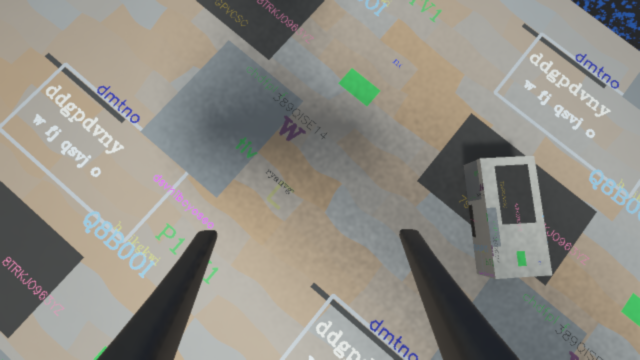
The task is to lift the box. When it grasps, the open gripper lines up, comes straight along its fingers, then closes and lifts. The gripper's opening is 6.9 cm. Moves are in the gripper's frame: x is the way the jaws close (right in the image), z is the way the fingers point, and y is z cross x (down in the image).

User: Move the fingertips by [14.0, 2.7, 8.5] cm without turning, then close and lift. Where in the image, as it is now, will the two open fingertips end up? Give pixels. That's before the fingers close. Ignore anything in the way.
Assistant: [470, 189] and [573, 189]

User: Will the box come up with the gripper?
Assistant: Yes.

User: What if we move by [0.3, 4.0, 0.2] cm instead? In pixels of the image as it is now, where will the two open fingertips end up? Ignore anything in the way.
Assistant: [237, 307] and [394, 305]

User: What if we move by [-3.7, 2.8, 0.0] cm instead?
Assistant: [135, 290] and [303, 288]

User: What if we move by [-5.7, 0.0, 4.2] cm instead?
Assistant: [120, 182] and [263, 182]

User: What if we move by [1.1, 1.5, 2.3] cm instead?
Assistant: [258, 230] and [407, 229]

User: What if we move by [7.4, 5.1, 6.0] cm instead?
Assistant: [374, 242] and [484, 241]

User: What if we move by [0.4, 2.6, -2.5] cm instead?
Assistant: [221, 339] and [419, 336]

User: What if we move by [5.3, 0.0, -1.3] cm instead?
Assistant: [363, 256] and [558, 254]
